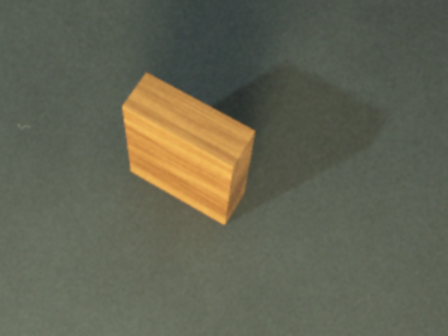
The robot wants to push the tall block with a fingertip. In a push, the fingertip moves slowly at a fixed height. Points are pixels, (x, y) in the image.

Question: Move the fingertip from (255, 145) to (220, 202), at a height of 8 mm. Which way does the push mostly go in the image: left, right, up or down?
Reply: down

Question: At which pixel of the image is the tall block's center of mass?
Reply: (187, 153)

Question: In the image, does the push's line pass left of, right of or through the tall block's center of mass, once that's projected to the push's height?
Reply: Right of it

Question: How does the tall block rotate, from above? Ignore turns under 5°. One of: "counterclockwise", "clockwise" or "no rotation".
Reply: clockwise
